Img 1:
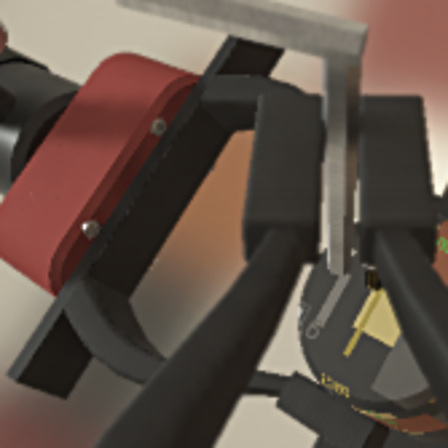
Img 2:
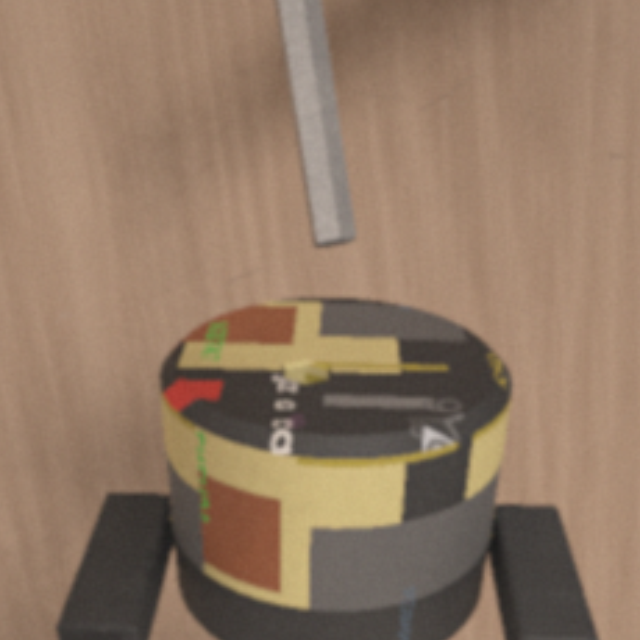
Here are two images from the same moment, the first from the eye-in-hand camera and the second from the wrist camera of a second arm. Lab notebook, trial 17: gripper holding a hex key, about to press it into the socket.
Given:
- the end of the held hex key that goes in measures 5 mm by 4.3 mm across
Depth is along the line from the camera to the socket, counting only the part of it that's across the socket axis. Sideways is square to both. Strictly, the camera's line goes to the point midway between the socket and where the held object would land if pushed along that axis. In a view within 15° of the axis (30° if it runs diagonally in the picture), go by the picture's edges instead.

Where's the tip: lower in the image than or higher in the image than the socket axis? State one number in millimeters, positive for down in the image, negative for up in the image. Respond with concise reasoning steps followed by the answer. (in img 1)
Tip at (339, 264), socket at (377, 277)
Gap along the axis ≈ 14.9 mm
Pushed straight in, it lands at (371, 290)
Its miss has a component of 13.9 px down in the image
Scale that way ≈ 4.95 px/mm
Offset = 13.9 / 4.95 = 2.8 mm
Answer: 2.8

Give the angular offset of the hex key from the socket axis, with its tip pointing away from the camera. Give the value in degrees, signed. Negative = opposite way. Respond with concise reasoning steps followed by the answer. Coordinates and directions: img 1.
Tip at (339, 264)
50 mm back along its center line: (340, 147)
If it were straight, that would be at (192, 147)
The difference has a component of 90.1 px closer to the camera
At about 5.18 px/mm, that's 90.1 / 5.18 = 17.4 mm
Its tail end leans asin(17.4 / 50) = 20° that way, so its tip points farther from the camera
Answer: 20

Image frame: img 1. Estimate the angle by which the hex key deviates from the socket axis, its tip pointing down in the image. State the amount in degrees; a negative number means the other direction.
15

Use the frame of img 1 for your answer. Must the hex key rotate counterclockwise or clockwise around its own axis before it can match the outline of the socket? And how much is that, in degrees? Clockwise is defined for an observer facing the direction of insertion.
Hard to tell from this view: probably between 22° clockwise and 8° counterclockwise. I'd look again from closer, or from another side.

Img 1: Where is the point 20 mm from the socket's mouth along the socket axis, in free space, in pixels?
(335, 241)

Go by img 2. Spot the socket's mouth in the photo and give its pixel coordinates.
(306, 371)

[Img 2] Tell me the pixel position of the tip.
(335, 244)

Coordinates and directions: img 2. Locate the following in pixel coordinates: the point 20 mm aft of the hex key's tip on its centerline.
(304, 45)

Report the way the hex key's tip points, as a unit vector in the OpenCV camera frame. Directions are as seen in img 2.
[0.16, 0.97, 0.17]

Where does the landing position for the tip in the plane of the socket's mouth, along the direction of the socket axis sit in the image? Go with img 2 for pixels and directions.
(331, 372)

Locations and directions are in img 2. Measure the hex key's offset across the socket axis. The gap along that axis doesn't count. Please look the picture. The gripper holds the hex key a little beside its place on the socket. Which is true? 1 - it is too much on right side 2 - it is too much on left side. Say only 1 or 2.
1
